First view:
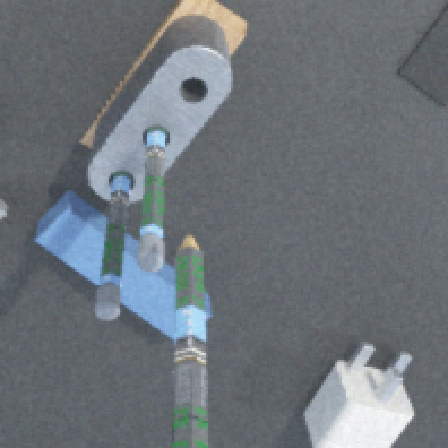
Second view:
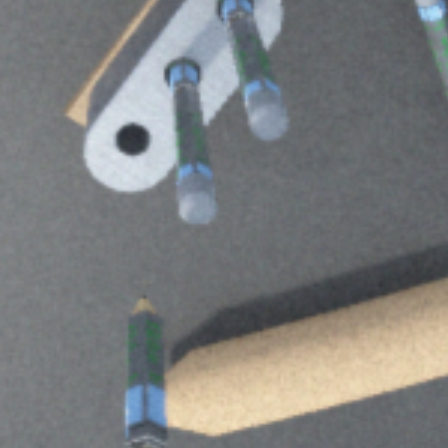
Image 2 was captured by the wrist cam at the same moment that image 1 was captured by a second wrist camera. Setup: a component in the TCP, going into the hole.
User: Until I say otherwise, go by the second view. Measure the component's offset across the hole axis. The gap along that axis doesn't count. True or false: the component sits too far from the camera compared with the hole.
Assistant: False
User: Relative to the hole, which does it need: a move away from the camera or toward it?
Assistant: away
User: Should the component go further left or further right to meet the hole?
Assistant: left
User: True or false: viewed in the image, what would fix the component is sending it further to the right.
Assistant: False
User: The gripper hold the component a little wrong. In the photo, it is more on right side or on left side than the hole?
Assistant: Right side
